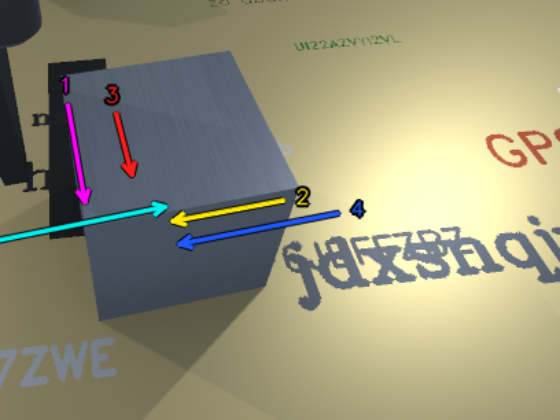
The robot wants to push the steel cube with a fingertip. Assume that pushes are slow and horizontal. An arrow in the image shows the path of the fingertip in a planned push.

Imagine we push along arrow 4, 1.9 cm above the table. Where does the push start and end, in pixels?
From [338, 213] to [179, 244]

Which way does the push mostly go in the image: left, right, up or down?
left

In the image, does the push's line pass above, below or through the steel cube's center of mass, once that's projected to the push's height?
Below it

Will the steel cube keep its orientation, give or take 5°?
No
